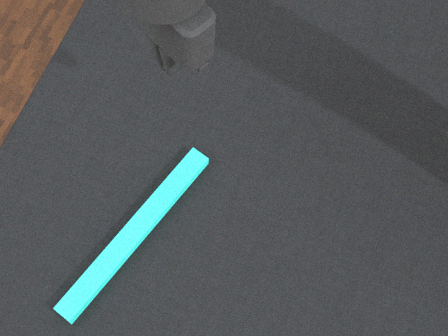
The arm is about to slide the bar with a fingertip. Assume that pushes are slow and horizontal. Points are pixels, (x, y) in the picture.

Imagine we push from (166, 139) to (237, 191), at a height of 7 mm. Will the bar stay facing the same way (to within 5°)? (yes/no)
no
